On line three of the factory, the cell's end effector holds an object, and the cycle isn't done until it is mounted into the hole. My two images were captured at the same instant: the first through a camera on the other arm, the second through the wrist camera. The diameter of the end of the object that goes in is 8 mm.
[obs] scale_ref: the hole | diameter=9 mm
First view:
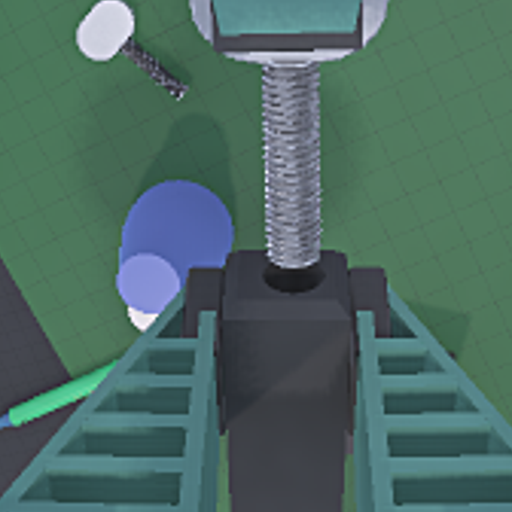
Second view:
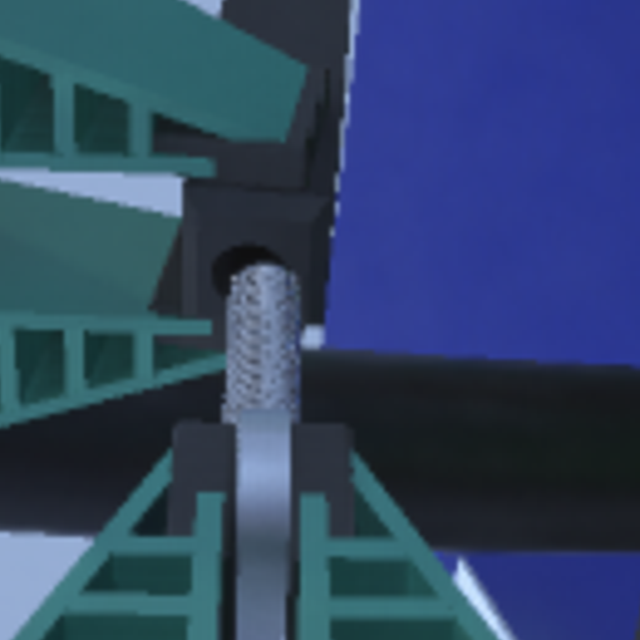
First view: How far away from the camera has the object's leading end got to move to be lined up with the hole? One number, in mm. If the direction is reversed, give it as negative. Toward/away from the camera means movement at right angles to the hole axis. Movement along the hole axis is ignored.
-1.9

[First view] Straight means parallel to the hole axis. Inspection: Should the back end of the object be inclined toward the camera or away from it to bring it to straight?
The back end should be inclined 4° toward the camera.

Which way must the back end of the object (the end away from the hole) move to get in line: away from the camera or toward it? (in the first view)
Toward it
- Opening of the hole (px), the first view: (293, 275)
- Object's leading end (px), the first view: (294, 255)
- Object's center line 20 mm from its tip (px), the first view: (291, 129)
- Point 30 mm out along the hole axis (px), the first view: (294, 89)
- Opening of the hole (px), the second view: (250, 276)
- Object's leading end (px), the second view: (265, 290)
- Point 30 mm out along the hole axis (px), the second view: (223, 454)
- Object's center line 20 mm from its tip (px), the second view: (263, 404)
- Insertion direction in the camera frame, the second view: [0.09, -0.60, 0.79]
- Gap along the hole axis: 2.3 mm
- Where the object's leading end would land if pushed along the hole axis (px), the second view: (266, 278)
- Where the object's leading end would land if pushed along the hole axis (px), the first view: (294, 267)
